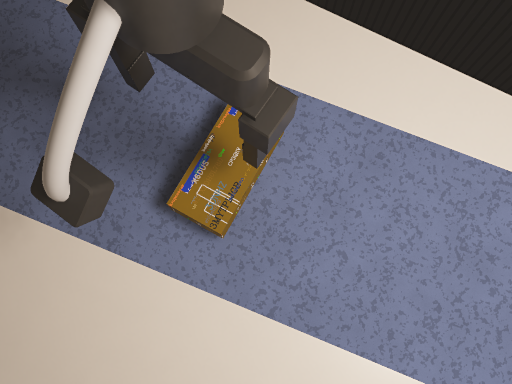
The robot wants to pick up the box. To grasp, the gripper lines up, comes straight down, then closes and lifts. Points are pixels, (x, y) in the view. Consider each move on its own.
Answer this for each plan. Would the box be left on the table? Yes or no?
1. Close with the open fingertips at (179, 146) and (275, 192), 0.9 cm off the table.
No
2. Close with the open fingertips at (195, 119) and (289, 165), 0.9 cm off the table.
No
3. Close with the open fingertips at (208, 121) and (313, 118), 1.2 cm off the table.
Yes
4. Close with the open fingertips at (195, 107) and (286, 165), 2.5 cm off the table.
No
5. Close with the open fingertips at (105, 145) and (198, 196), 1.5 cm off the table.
Yes
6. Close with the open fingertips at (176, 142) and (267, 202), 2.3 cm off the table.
No
